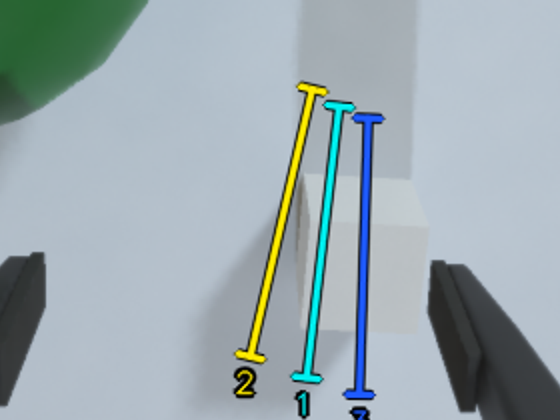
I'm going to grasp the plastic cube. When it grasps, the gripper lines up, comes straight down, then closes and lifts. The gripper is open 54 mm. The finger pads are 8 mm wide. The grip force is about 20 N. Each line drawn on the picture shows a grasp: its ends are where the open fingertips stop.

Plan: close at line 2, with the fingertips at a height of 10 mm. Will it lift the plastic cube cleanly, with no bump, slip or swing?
No
